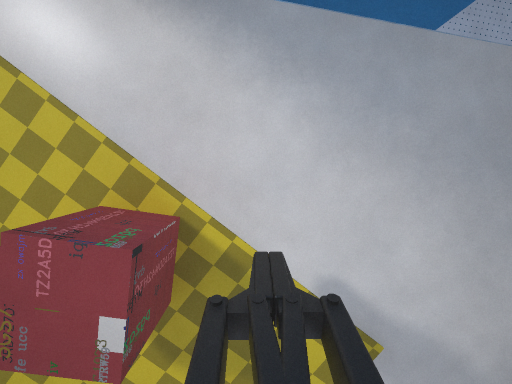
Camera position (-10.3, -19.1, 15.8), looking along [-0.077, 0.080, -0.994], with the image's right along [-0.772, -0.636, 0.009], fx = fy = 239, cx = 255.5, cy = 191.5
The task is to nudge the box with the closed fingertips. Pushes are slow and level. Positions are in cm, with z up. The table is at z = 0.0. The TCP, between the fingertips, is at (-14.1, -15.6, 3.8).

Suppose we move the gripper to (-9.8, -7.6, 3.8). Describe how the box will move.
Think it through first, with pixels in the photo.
The push goes from (268, 263) to (111, 325).
In the photo, it goes mostly left.
The center of mass is at (108, 276). Projected to the push's height, it's at (101, 281).
The push's line passes below the center of mass.
Pushing left, below the center of mass, turns it clockwise.
Answer: It slides, and turns clockwise by about 40° (seen from above).
